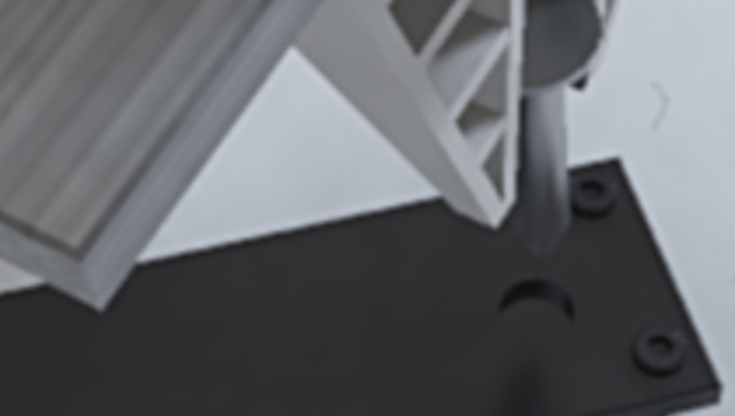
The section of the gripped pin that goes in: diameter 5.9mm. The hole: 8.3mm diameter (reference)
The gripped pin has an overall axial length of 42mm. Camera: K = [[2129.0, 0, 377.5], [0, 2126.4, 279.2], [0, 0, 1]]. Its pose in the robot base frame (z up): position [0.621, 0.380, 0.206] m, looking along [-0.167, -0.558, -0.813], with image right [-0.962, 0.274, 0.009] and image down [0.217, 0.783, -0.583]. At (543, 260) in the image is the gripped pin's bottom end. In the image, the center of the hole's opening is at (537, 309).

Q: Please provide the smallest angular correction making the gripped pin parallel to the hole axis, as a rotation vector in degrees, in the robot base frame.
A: [4, -8, 0]

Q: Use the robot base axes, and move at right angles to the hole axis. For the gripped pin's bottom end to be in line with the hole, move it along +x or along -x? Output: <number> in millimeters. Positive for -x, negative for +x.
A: -0.1

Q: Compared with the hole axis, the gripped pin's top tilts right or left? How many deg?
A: left, 5°

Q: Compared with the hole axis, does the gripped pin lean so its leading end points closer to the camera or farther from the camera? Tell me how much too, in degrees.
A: farther, 7°

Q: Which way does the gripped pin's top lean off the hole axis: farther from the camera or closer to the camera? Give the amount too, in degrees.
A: closer, 7°

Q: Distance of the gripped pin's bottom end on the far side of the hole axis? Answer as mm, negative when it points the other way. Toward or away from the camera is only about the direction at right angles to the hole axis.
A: 0.1

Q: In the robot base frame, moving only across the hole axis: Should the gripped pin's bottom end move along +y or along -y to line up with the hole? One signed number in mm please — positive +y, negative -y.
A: 0.1

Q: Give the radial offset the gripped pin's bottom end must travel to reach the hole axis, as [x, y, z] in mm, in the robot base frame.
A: [0.1, 0.1, 0.0]
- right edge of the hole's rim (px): (574, 314)
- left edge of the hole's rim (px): (499, 304)
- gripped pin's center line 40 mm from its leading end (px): (529, 40)
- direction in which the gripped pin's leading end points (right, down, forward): [0.10, 0.49, 0.87]
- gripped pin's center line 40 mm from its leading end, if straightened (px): (575, 1)
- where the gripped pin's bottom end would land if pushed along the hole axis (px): (537, 308)
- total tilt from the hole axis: 9°
